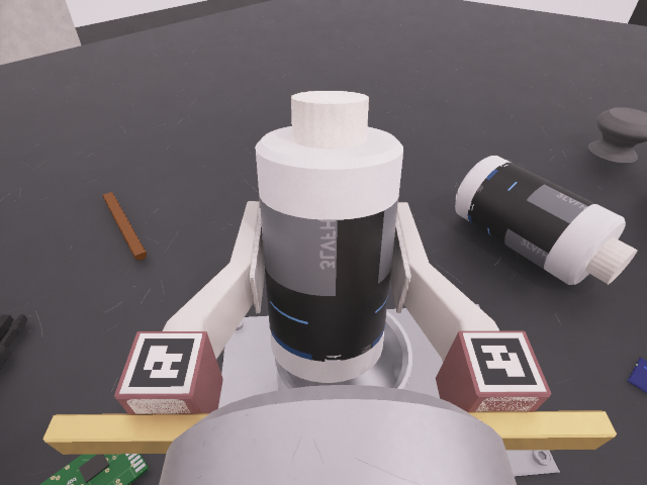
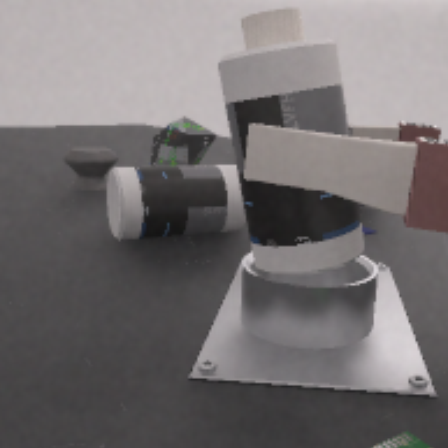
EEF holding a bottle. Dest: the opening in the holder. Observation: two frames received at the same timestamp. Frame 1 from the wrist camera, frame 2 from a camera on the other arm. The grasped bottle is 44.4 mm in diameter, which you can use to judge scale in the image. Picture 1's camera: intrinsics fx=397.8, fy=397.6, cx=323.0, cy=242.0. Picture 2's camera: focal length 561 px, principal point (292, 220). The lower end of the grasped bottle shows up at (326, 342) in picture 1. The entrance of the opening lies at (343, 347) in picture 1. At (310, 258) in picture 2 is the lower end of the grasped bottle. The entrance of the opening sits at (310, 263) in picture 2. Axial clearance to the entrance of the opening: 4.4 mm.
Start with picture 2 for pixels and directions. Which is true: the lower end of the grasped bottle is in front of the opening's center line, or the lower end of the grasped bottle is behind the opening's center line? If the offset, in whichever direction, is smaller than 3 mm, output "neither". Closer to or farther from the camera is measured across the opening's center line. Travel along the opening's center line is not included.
In front
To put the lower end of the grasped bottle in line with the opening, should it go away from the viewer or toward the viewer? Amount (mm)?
Away, 7 mm
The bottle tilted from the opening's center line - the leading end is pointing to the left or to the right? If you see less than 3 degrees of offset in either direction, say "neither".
Right
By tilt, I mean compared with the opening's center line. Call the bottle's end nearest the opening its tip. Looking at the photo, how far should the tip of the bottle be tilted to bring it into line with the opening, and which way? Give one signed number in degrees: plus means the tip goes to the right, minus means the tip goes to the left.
-12°
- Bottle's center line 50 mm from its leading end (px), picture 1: (328, 231)
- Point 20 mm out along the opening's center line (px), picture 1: (346, 317)
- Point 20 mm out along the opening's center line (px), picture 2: (313, 216)
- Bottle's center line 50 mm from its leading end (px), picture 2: (290, 134)
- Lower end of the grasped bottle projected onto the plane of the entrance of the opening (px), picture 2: (309, 268)
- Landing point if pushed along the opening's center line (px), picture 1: (326, 348)
